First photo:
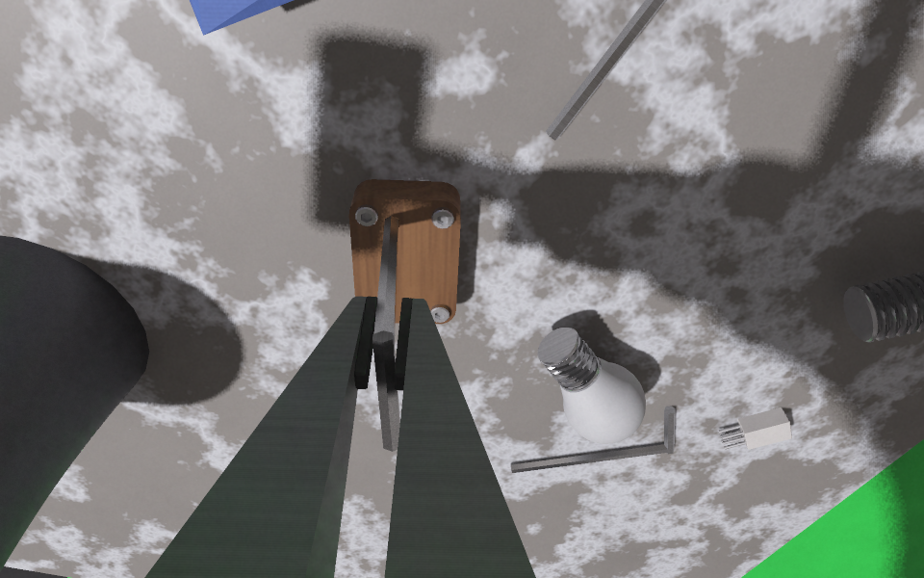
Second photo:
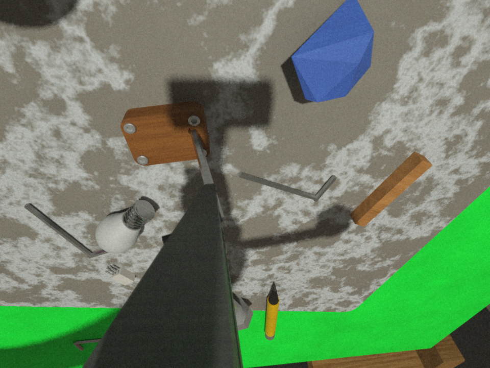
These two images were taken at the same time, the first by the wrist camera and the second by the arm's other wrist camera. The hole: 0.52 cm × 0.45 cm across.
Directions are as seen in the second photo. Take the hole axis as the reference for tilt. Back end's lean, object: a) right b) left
a
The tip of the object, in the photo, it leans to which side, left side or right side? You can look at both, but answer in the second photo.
left
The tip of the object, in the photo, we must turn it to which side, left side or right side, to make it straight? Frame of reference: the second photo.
right
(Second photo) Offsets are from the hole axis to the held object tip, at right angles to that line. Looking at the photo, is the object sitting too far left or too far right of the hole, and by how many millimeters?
Too far right, 1 mm
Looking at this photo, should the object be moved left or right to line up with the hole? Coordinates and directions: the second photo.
It should be moved left.
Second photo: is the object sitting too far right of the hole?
yes
